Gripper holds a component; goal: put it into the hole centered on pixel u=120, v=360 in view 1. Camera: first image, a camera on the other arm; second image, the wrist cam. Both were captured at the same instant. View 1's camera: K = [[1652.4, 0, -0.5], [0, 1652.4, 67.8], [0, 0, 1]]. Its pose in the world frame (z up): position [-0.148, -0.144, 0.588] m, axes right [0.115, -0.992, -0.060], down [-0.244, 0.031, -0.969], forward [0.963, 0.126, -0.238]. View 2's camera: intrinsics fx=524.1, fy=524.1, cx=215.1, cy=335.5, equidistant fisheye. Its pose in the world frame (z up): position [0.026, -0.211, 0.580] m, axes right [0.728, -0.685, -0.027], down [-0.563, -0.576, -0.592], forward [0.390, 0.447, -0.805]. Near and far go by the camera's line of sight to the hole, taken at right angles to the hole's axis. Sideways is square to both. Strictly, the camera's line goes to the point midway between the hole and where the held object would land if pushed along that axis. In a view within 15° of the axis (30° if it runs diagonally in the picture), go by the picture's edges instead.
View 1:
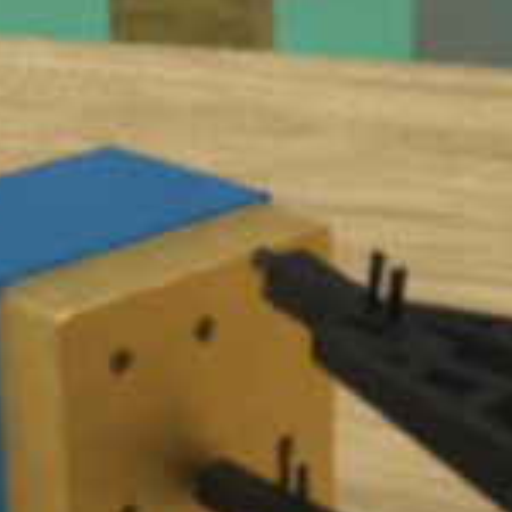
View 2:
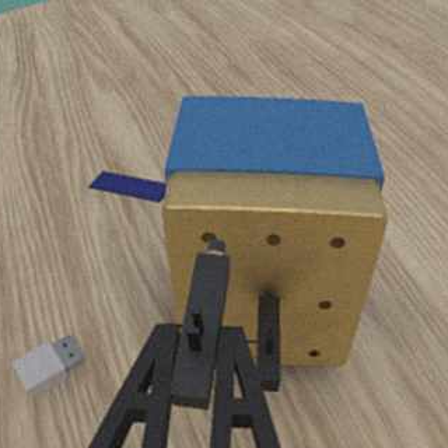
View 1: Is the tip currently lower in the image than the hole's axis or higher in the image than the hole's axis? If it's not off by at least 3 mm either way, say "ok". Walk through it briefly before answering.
Tip at [259, 257], hole at [120, 360]
Gap along the axis ≈ 27.2 mm
Pushed straight in, it lands at [137, 214]
Its miss has a component of 141.8 px toward the top of the picture
Scale that way ≈ 6.3 px/mm
Offset = 141.8 / 6.3 = 22.5 mm
=> Higher
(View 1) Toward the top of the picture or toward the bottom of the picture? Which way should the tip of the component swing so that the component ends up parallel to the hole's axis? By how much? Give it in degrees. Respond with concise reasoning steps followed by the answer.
Tip at [259, 257]
20 mm back along its center line: [354, 320]
If it were straight, that would be at [364, 293]
The difference has a component of 28.2 px toward the bottom of the picture
At about 7.35 px/mm, that's 28.2 / 7.35 = 3.8 mm
Its tail end leans asin(3.8 / 20) = 11° that way, so its tip points toward the top of the picture
=> Down, 11°
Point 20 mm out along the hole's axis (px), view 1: [206, 400]
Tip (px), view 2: [217, 244]
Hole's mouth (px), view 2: [208, 237]
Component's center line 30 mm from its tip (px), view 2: [194, 373]
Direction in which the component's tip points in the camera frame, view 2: [0.14, -0.89, 0.43]
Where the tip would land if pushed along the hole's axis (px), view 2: [224, 170]
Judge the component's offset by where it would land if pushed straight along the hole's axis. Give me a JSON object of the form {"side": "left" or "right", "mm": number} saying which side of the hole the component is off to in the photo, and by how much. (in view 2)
{"side": "right", "mm": 2.2}
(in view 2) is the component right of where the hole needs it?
yes
